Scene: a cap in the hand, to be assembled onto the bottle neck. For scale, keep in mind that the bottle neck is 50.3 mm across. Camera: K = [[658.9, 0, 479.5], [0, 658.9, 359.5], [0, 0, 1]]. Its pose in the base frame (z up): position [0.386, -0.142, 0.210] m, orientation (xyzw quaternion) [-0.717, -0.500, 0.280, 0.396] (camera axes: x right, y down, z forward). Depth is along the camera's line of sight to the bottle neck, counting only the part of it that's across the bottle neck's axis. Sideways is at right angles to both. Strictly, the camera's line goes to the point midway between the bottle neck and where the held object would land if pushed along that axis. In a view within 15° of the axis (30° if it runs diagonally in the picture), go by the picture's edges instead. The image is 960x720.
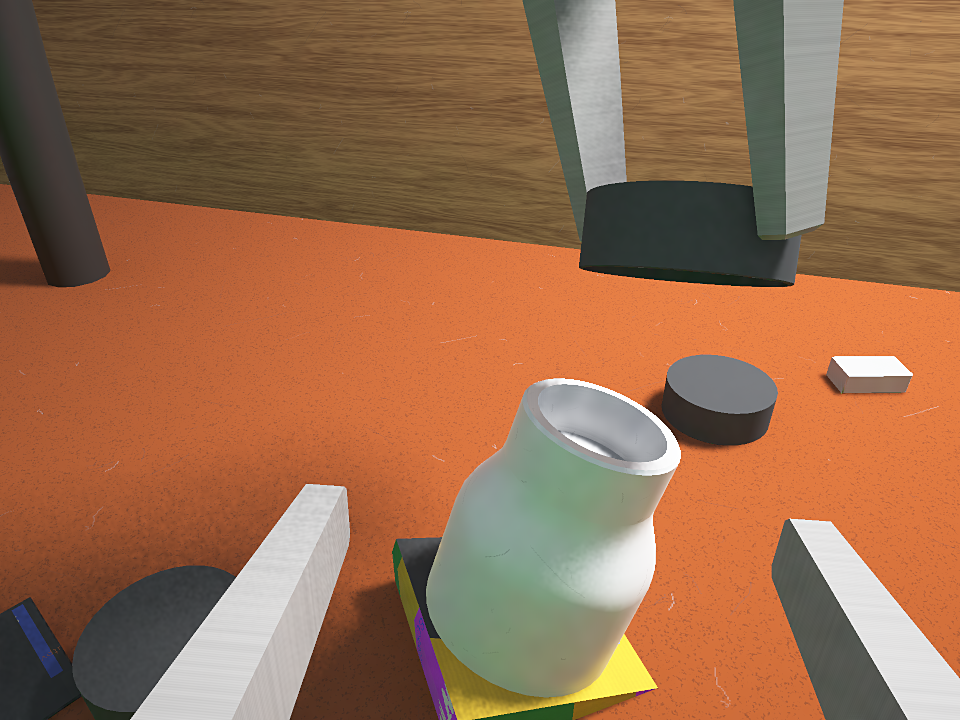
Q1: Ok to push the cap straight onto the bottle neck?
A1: Not yet. Swing the cap's rear end 17° right and 16° towards the camera, pivoting on its leading end. Shift the cap 3.9 mm left and 3.7 mm away from the camera. Then push it straight on.
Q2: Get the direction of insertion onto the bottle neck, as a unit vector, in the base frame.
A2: [0.00, -0.31, -0.95]
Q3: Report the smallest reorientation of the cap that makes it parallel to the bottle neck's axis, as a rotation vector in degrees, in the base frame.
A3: [-2, 21, -7]
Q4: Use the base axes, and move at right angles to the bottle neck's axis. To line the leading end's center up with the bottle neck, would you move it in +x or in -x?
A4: -x
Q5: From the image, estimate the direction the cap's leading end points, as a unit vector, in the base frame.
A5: [0.38, -0.25, -0.89]
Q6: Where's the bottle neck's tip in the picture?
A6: (602, 420)
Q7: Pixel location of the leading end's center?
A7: (681, 277)
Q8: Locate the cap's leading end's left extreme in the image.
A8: (579, 268)
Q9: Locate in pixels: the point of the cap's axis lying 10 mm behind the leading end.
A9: (686, 239)
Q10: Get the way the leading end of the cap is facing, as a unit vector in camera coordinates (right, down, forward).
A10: [-0.10, 0.99, 0.09]
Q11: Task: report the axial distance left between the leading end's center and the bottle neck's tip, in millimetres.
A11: 49.7
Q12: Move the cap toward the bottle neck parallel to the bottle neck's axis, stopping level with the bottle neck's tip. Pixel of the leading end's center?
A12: (612, 430)
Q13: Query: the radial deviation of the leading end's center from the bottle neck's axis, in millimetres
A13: 5.4
